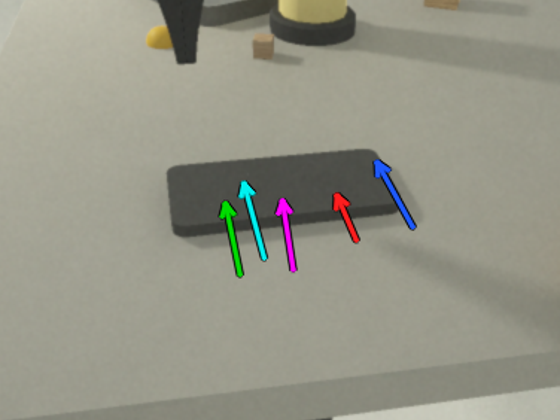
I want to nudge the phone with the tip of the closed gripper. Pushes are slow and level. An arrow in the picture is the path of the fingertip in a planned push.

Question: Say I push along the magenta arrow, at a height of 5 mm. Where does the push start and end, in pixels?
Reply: From [293, 269] to [282, 200]

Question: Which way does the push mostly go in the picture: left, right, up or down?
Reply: up

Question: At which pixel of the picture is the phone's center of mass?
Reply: [282, 189]

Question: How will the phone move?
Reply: It slides along with almost no turn.
